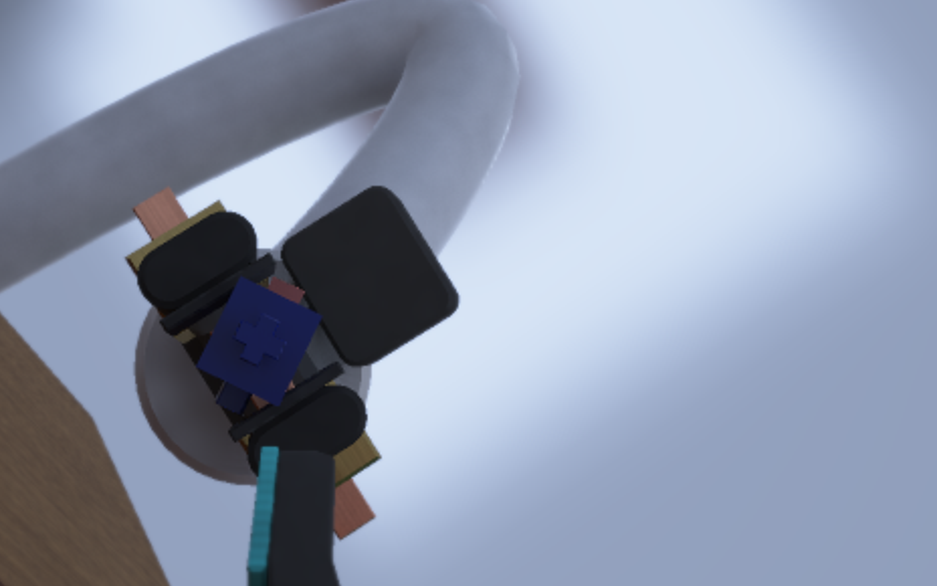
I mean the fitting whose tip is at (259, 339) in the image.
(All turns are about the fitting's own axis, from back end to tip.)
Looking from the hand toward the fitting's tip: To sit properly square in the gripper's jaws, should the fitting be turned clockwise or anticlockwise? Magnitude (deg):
anticlockwise, 32°
